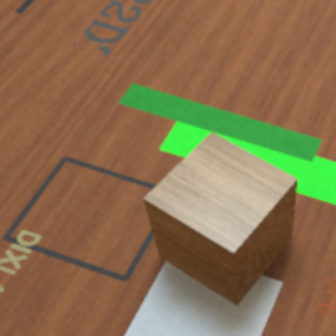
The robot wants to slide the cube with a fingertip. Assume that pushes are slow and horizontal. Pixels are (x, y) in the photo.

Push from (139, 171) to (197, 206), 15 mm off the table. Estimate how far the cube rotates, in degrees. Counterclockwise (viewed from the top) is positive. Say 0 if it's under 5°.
0
